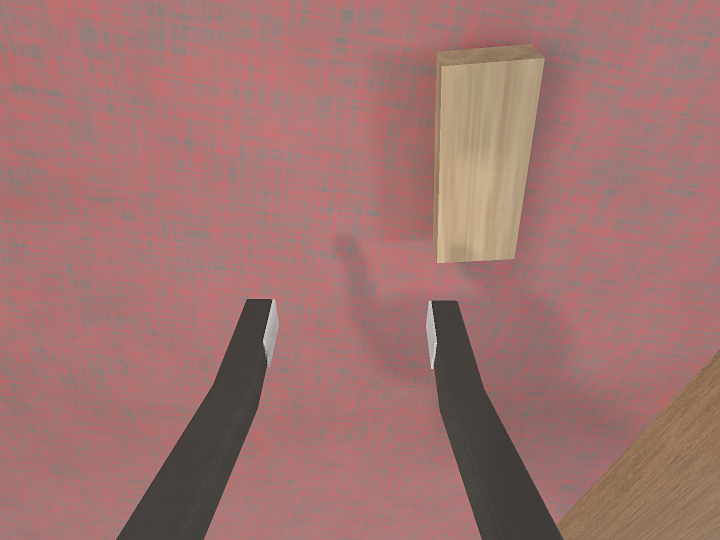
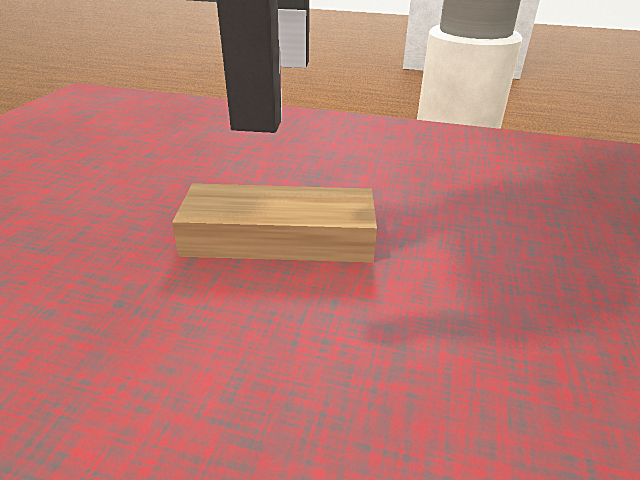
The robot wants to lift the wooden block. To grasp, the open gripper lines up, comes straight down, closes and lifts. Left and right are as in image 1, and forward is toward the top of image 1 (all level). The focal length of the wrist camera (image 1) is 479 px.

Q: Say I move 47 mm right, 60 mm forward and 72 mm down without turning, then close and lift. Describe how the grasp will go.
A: The fingers miss it, and close on air.

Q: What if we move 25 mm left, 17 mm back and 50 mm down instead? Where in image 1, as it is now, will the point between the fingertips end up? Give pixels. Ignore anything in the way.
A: (291, 252)

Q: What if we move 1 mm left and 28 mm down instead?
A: (351, 252)

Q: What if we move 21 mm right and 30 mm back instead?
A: (419, 382)

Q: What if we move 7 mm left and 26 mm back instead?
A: (329, 372)

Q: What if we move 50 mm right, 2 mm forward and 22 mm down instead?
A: (513, 260)

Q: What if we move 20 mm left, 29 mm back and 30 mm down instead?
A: (301, 312)

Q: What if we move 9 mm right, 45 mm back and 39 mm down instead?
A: (377, 325)

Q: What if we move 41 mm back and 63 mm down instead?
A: (357, 278)
